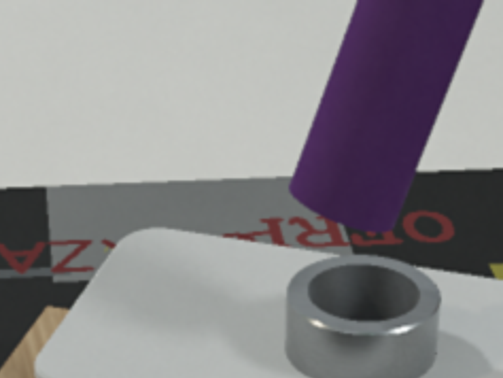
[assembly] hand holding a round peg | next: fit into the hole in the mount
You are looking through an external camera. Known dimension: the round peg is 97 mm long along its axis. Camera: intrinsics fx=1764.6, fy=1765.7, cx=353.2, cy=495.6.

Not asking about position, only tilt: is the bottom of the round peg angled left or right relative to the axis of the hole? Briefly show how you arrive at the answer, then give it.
Bottom at [341, 206]
30 mm back along its center line: [396, 61]
If it were straight, that would be at [348, 60]
The difference has a component of 48.8 px right
At about 5.36 px/mm, that's 48.8 / 5.36 = 9.1 mm
Its back end leans asin(9.1 / 30) = 18° that way, so its bottom points left
Final answer: left
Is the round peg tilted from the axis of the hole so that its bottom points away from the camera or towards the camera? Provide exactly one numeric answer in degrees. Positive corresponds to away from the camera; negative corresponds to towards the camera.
-9
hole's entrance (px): [363, 292]
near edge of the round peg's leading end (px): [343, 225]
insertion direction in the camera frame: [-0.04, 0.80, 0.60]
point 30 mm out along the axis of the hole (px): [371, 156]
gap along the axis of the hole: 19.1 mm
